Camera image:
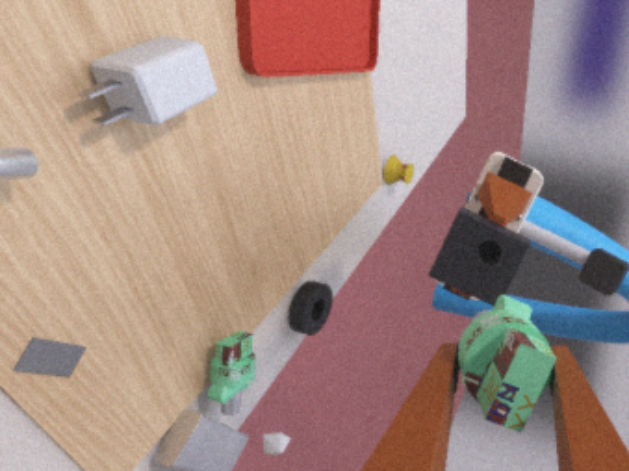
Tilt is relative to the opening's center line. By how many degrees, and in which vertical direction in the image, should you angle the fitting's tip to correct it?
4° up
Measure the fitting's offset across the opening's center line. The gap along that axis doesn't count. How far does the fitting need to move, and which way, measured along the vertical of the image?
13.2 mm toward the top
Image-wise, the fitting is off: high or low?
Low
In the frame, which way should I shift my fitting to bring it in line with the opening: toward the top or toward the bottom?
top
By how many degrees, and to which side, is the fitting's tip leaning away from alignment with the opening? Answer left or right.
12 degrees, left
